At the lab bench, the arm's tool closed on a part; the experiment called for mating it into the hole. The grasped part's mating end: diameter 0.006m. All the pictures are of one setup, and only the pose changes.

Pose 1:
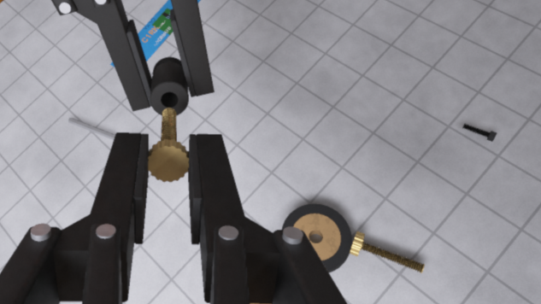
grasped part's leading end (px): [169, 114]
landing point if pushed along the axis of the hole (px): [169, 99]
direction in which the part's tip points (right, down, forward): [-0.01, -0.44, 0.90]

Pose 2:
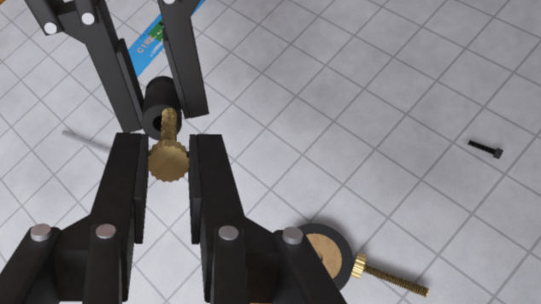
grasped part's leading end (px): [169, 114]
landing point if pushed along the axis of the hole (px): [169, 113]
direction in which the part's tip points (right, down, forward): [-0.01, -0.44, 0.90]

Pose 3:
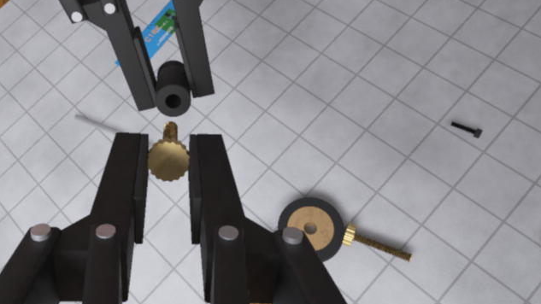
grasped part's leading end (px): [170, 127]
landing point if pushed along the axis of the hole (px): [171, 97]
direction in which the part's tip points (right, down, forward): [0.01, -0.28, 0.96]

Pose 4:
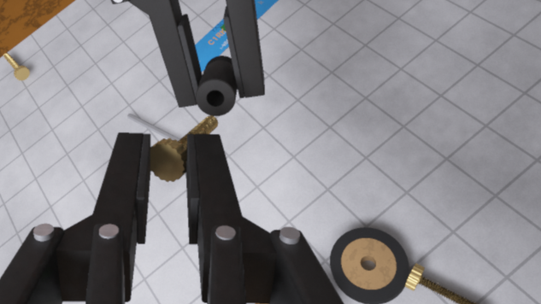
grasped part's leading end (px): [211, 122]
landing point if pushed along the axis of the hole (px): [214, 110]
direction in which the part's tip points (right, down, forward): [0.46, -0.35, 0.82]
